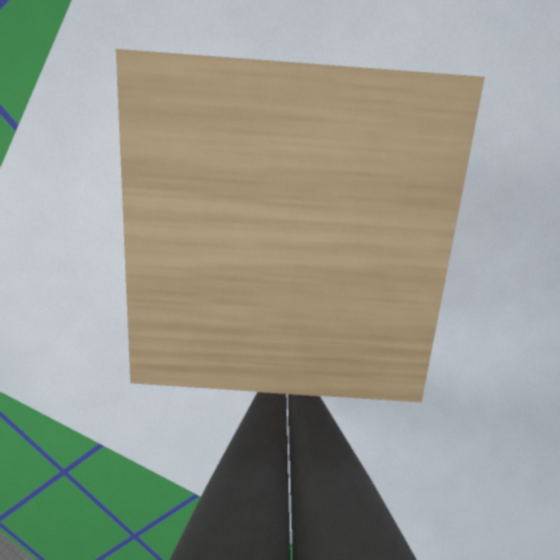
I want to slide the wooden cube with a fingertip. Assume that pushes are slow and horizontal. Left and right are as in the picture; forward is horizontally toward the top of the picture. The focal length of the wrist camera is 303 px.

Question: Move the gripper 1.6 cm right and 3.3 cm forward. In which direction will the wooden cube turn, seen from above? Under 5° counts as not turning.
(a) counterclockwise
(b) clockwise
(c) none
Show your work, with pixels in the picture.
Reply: The push goes from (286, 388) to (342, 285).
In the picture, it goes mostly up.
The center of mass is at (285, 235). Projected to the push's height, it's at (284, 230).
The push's line passes right of the center of mass.
Pushing up, right of the center of mass, turns it counterclockwise.
Answer: a
